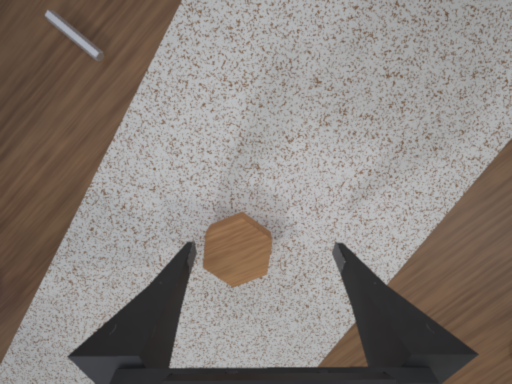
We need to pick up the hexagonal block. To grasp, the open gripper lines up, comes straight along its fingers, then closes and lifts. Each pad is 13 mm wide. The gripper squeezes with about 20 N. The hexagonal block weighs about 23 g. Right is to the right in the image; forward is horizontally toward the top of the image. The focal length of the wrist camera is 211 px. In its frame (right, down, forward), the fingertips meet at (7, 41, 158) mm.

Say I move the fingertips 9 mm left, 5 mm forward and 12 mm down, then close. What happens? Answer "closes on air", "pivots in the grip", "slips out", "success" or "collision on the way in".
success

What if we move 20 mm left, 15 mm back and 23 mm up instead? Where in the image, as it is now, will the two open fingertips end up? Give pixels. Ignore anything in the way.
(157, 284) and (315, 285)

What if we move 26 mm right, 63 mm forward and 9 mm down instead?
(229, 161) and (369, 162)
